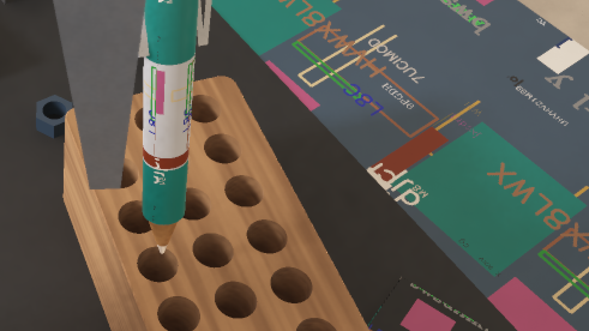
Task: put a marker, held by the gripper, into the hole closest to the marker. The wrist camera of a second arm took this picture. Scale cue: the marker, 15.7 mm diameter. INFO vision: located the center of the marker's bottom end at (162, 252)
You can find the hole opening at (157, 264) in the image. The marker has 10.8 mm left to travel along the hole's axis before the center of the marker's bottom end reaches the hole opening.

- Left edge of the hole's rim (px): (137, 259)
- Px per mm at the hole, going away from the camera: 2.1
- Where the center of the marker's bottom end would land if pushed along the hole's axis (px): (158, 266)

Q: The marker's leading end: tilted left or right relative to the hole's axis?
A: Right

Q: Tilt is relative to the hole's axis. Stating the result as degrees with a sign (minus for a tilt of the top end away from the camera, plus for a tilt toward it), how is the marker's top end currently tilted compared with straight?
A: -11°

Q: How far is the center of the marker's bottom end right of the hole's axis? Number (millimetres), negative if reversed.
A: +0.6

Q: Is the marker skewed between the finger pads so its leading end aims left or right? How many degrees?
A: Right, 1 degree

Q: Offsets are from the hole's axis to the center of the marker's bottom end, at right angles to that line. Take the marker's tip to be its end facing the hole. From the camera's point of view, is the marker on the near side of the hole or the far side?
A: The near side.

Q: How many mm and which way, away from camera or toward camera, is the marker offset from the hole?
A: 0.9 mm toward the camera.
